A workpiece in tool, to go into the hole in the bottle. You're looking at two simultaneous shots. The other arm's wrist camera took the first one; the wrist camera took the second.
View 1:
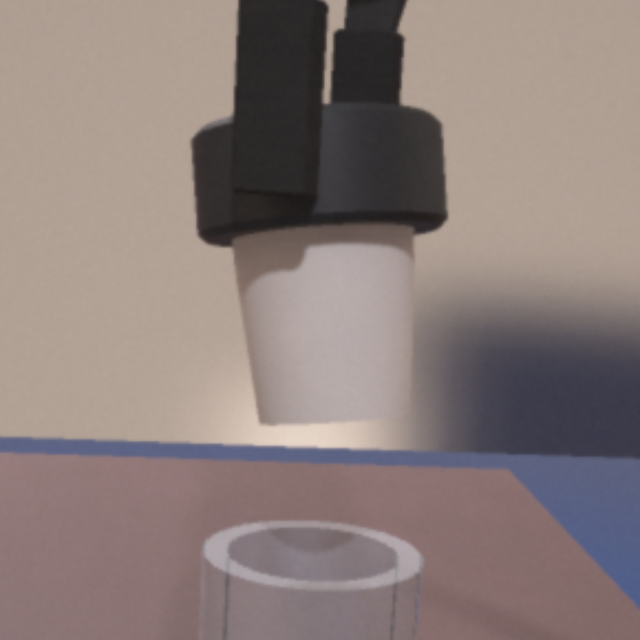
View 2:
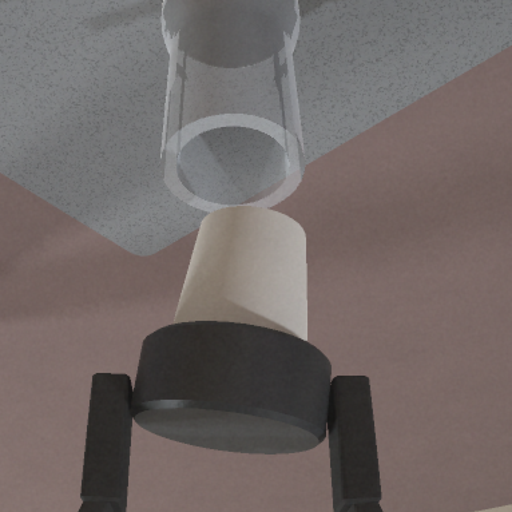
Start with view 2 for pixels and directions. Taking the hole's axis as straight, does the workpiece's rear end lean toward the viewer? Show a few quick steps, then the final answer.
If it were straight, the workpiece would be seen about 52° from end-on
It's seen about 61° from end-on
Its rear end leans 61 - 52 = 9° away from the viewer, so its tip points toward the viewer
Final answer: no
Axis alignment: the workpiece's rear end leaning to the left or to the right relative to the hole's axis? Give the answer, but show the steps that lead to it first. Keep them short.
Tip at (252, 234)
30 mm back along its center line: (232, 389)
If it were straight, that would be at (257, 380)
The difference has a component of 25.0 px to the left
At about 6.09 px/mm, that's 25.0 / 6.09 = 4.1 mm
Its rear end leans asin(4.1 / 30) = 8° that way, so its tip points to the right
Final answer: left
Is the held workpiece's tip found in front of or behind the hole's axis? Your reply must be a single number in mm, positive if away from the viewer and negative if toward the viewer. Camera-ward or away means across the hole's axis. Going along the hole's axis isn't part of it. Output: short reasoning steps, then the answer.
View 2: tip at (252, 234), hole at (232, 167)
View 1: tip at (334, 419), hole at (313, 552)
Let g be the gap along the axis, d the offset away from view 2's camera, and s the offset to the right in view 2
s ≈ 3.6 mm
In view 2 it looks 12.3 mm out along the axis: 0.72 g + 0.69 d - 0.01 s = 12.3
In view 1 it looks 1.8 mm across the axis (right is positive): -0.98 d - 0.21 s = 1.8
Solving: g = 19.6 mm, d = -2.6 mm
Final answer: -2.6
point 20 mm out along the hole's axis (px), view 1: (321, 409)
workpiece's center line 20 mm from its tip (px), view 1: (324, 265)
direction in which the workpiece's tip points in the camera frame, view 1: [0.06, 1.00, 0.04]
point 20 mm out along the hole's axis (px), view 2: (233, 244)
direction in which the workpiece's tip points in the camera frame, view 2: [0.14, -0.86, 0.50]
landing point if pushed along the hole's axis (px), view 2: (250, 158)
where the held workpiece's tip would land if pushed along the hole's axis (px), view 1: (325, 563)
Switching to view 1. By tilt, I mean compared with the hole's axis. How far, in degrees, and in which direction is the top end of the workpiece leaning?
7° to the left
